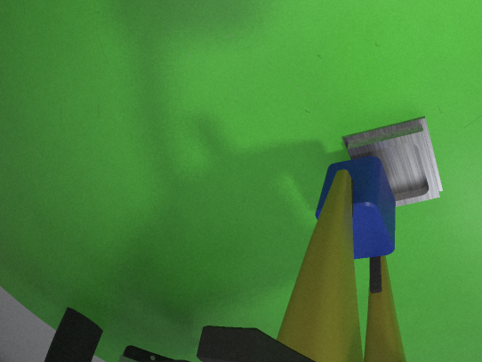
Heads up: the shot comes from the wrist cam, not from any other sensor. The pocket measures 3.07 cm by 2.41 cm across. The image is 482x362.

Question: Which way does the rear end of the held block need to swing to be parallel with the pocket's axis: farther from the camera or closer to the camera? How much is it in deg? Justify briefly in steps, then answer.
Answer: If it were straight, the held block would be seen about 43° from end-on
It's seen about 41° from end-on
Its rear end leans 43 - 41 = 2° closer to the camera, so its leading end points farther from the camera
Answer: 2 degrees farther
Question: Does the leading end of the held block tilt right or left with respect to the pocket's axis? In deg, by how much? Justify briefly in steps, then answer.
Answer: Leading end at (362, 185)
20 mm back along its center line: (358, 219)
If it were straight, that would be at (361, 220)
The difference has a component of 2.8 px left
At about 2.59 px/mm, that's 2.8 / 2.59 = 1.1 mm
Its rear end leans asin(1.1 / 20) = 3° that way, so its leading end points right
Answer: 3 degrees right
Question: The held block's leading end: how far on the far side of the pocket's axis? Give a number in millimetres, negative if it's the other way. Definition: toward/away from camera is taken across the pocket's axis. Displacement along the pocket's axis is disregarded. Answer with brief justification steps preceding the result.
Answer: Leading end at (362, 185), pocket at (396, 175)
Gap along the axis ≈ 2.7 mm
Pushed straight in, it lands at (362, 181)
Its miss has a component of 5.9 px farther from the camera
Scale that way ≈ 1.72 px/mm
Offset = 5.9 / 1.72 = 3.4 mm
Answer: 3.4
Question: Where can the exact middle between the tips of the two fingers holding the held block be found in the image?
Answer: (362, 208)
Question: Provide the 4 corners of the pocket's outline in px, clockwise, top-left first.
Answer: (358, 154), (416, 140), (430, 193), (379, 204)
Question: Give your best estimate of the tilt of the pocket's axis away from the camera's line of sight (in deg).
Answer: 41
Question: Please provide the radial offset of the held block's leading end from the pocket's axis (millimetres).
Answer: 15.1
